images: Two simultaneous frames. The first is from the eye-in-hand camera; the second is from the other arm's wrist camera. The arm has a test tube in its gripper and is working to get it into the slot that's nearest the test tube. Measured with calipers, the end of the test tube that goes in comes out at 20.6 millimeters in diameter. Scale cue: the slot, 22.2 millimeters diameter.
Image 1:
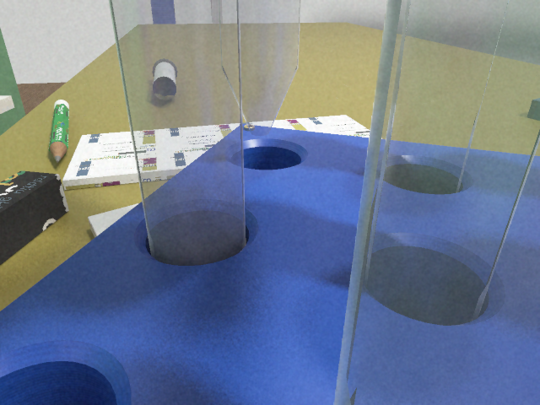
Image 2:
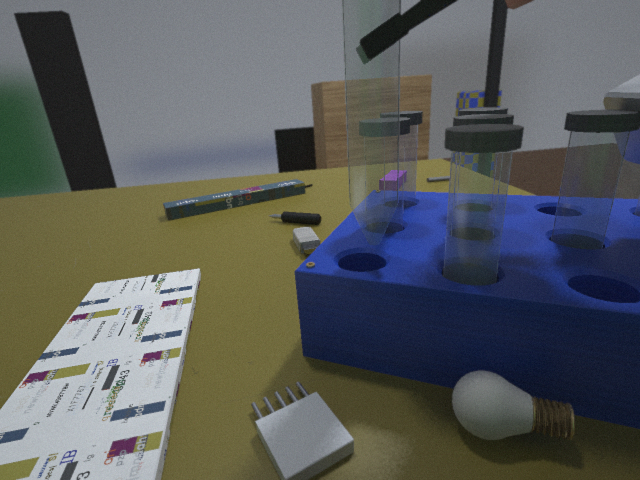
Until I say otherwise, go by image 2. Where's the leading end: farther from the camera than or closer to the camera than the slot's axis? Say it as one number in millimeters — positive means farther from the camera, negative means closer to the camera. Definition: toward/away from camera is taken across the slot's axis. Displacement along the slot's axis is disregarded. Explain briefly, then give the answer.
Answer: Image 2: leading end at (374, 243), slot at (361, 258)
Image 1: leading end at (259, 133), slot at (266, 152)
Let g be the gap along the axis, d the offset away from image 2's camera, and s the offset to the right in image 2
s ≈ 5.6 mm
In image 2 it looks 6.9 mm out along the axis: 0.91 g + 0.42 d - 0.01 s = 6.9
In image 1 it looks -1.8 mm across the axis (right is positive): 1.0 d - 0.06 s = -1.8
Solving: g = 8.3 mm, d = -1.5 mm
Answer: -1.5
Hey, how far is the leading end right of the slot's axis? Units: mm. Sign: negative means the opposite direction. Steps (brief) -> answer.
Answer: Leading end at (374, 243), slot at (361, 258)
Gap along the axis ≈ 8.3 mm
Pushed straight in, it lands at (374, 259)
Its miss has a component of 12.4 px right
Scale that way ≈ 2.21 px/mm
Offset = 12.4 / 2.21 = 5.6 mm
Answer: 5.6
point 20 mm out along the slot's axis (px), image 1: (266, 87)
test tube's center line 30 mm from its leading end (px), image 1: (259, 19)
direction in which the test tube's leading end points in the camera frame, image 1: [-0.01, 0.88, 0.47]
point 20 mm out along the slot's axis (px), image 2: (360, 217)
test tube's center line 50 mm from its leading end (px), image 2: (372, 126)
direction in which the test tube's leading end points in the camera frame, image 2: [0.07, 0.93, 0.37]
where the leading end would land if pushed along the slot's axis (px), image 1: (260, 159)
